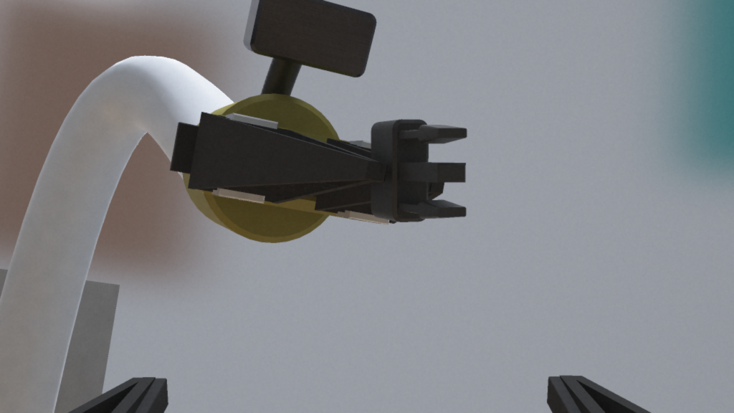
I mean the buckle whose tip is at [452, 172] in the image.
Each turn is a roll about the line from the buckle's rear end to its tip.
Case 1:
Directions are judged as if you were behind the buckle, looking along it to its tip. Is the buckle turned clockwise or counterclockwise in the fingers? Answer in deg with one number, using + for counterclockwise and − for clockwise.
-10.8
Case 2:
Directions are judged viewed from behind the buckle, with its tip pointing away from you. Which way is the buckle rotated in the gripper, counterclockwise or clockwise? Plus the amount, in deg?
Clockwise, 10.8°
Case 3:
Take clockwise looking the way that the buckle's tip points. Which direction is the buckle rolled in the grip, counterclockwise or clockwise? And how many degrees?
Clockwise, 10.8°
